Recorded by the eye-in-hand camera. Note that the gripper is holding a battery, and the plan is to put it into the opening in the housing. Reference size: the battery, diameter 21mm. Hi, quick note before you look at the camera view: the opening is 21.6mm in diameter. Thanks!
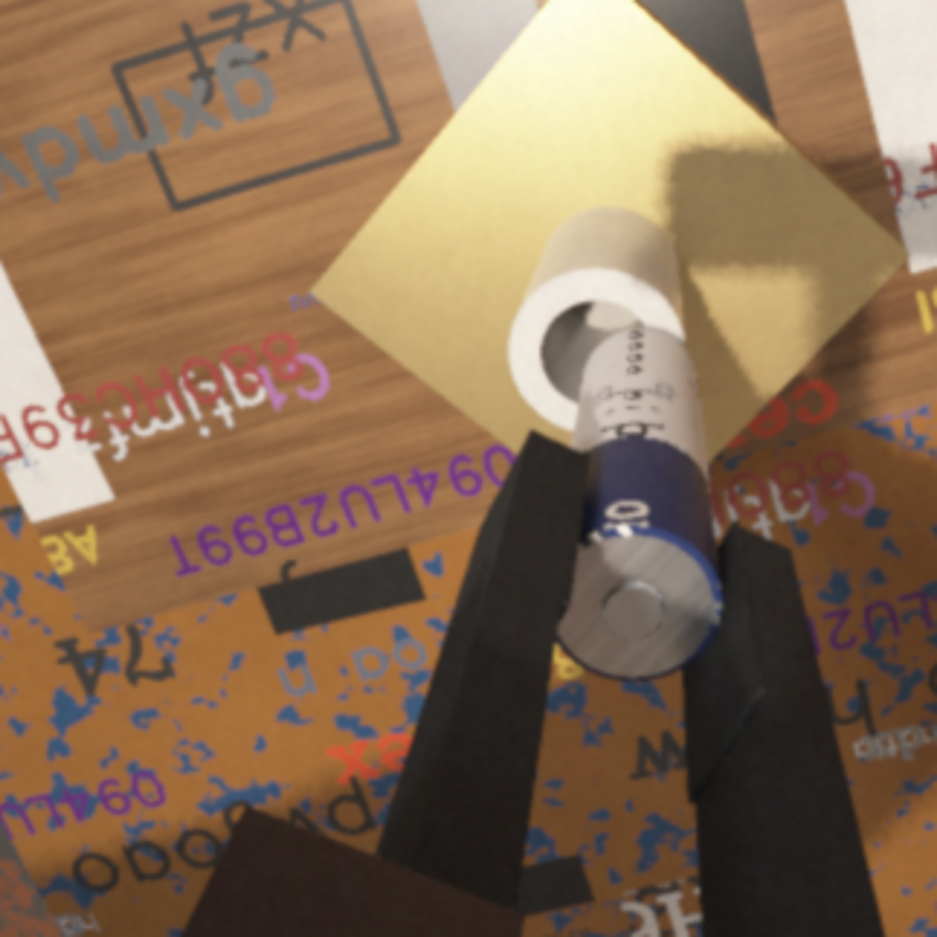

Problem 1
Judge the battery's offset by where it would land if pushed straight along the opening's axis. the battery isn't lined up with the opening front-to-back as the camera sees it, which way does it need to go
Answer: forward, toward the camera
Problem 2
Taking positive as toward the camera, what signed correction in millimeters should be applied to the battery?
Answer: +2.4 mm
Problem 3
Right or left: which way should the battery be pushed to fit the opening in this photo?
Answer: It should be pushed to the left.
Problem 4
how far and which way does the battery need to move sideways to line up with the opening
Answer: 8.5 mm left
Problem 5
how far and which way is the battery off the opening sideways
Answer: 8.5 mm right
